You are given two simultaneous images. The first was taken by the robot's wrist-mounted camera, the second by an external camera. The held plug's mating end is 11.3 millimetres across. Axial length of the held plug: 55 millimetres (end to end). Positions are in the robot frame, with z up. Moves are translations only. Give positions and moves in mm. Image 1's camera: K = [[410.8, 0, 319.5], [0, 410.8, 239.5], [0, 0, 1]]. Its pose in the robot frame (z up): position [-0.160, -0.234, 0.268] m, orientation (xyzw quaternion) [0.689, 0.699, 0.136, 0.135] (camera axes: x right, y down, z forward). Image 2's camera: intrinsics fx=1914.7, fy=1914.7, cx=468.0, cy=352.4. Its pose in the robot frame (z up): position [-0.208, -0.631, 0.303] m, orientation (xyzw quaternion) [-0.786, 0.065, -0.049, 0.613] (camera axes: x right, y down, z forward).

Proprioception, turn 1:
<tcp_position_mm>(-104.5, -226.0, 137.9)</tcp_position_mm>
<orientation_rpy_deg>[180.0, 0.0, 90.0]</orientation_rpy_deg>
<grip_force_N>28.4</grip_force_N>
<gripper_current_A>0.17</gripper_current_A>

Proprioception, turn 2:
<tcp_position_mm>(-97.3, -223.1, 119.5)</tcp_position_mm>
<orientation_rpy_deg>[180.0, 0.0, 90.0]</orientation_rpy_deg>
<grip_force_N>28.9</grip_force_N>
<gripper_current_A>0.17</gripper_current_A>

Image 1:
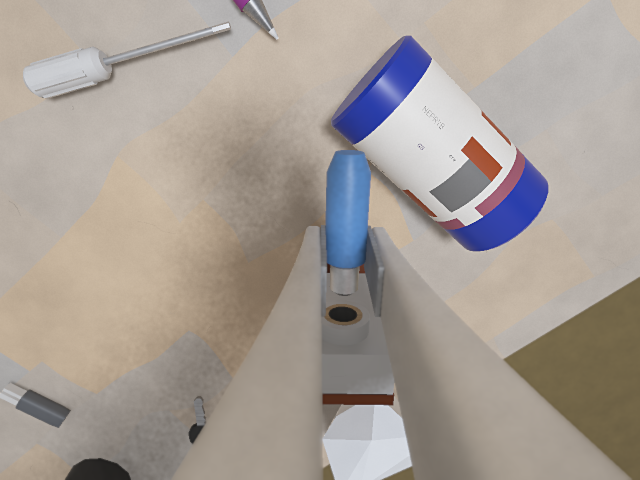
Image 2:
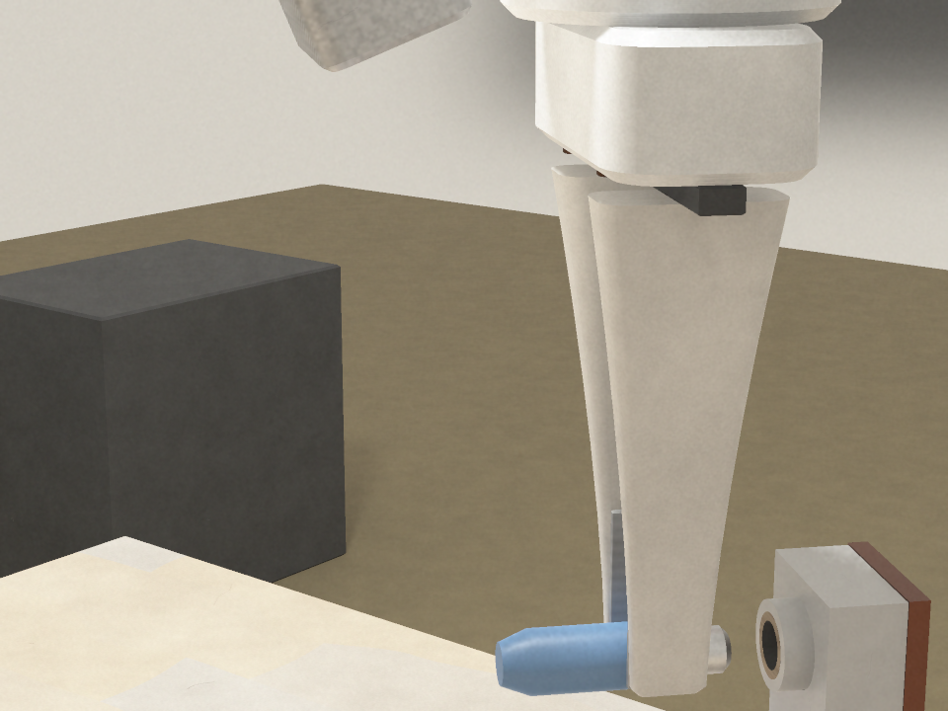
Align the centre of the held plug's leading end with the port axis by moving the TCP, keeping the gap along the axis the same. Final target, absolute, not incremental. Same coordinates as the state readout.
(-97.3, -223.1, 119.5)

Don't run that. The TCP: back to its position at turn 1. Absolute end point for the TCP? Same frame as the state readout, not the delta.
(-104.5, -226.0, 137.9)
